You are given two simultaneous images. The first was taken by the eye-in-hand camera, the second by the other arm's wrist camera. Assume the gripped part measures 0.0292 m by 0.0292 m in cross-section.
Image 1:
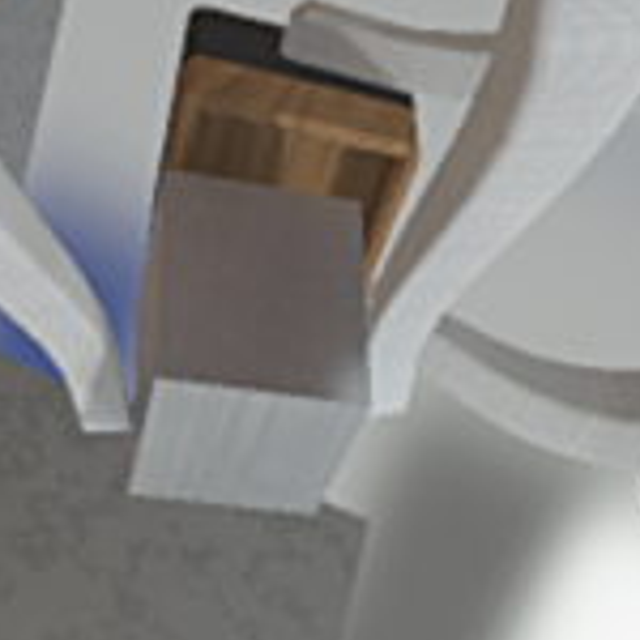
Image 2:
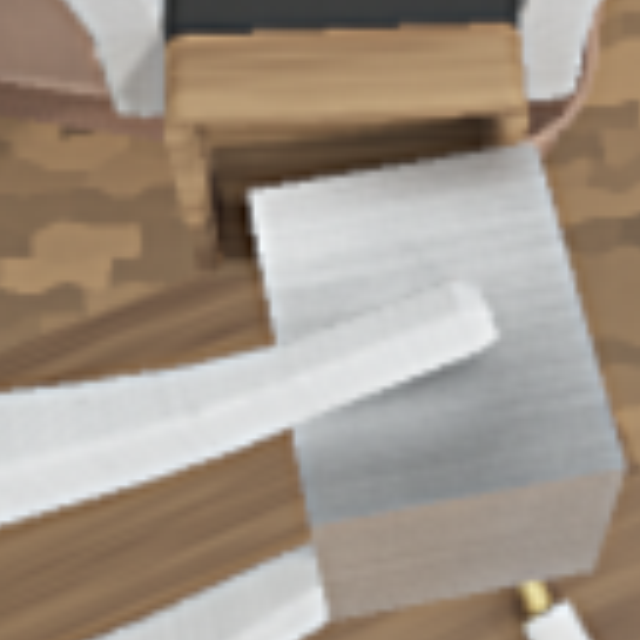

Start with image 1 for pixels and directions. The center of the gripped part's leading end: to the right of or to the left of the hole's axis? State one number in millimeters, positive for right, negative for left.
-4.8
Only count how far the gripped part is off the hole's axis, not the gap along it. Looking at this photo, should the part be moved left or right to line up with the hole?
It should be moved right.
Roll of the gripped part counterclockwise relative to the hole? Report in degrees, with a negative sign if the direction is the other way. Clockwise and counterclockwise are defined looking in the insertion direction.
+1
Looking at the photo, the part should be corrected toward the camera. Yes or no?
Yes
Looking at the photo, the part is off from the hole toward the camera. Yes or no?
No
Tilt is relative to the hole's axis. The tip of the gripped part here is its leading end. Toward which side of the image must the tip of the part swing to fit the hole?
Right
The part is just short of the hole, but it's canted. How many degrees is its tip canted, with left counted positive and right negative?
+2°
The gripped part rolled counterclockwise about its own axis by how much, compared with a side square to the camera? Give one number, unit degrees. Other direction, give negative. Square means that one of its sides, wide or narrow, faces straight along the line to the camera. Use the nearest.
-12
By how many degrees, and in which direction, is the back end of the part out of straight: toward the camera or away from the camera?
9°, away from the camera
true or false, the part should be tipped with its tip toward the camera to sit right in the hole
false
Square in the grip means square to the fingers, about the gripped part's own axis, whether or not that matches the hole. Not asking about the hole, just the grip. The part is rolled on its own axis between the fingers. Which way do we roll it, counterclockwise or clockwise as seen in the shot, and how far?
Counterclockwise, 14°
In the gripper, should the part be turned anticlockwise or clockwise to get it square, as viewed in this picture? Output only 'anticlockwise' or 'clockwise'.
anticlockwise
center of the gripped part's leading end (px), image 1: (242, 256)
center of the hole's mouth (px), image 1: (274, 223)
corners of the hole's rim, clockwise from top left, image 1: (198, 113), (399, 161), (338, 316), (162, 279)
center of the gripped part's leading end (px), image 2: (395, 241)
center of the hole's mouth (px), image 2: (349, 200)
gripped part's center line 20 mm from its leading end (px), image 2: (432, 405)
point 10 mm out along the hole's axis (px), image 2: (353, 284)
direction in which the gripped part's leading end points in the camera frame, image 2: [-0.19, -0.89, 0.42]
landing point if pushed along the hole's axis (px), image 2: (393, 216)
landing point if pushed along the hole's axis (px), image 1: (243, 243)
